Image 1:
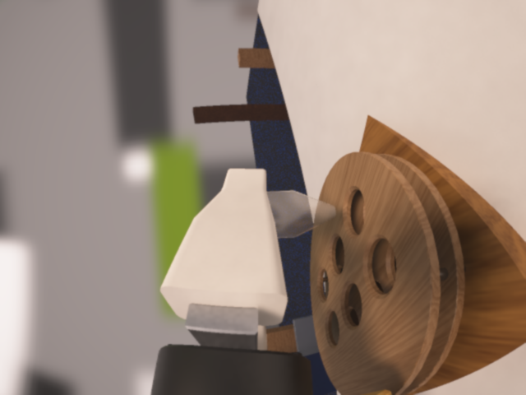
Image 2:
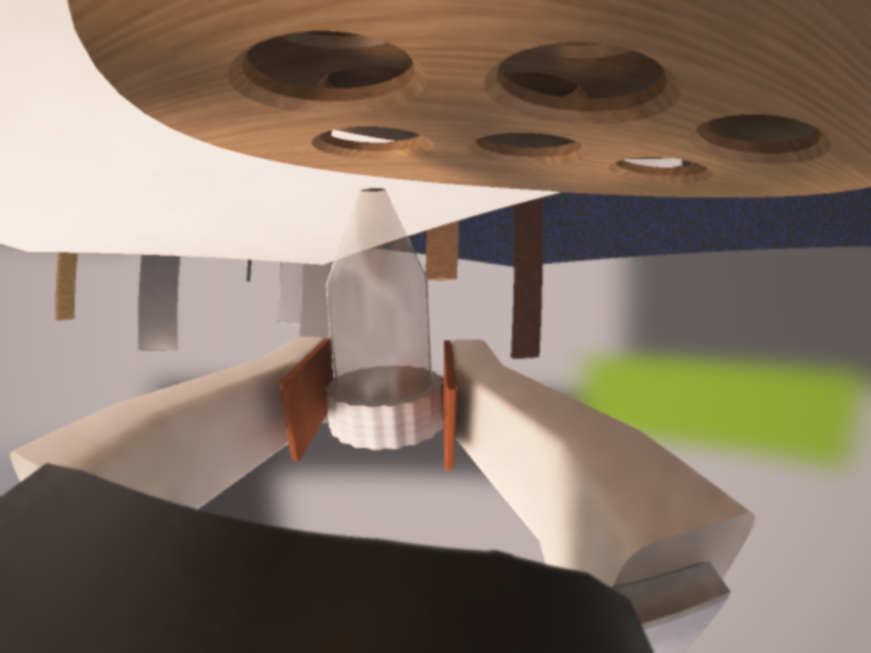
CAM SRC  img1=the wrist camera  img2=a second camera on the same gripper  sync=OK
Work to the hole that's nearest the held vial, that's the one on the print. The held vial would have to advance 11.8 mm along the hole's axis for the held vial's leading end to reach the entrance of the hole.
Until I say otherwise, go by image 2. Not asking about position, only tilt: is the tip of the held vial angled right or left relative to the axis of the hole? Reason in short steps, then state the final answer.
Tip at (372, 189)
50 mm back along its center line: (383, 378)
If it were straight, that would be at (370, 377)
The difference has a component of 13.2 px right
At about 3.66 px/mm, that's 13.2 / 3.66 = 3.6 mm
Its tail end leans asin(3.6 / 50) = 4° that way, so its tip points left
=> left
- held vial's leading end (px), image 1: (333, 211)
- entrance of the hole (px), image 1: (352, 212)
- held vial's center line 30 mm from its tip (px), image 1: (282, 214)
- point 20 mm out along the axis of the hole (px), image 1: (321, 212)
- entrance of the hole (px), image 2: (372, 145)
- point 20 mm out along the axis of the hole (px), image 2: (368, 221)
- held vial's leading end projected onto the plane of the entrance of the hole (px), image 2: (374, 146)
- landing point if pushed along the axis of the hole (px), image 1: (352, 211)
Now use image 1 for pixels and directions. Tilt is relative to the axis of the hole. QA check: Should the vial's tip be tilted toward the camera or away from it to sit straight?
The tip should be tilted 3° away from the camera.
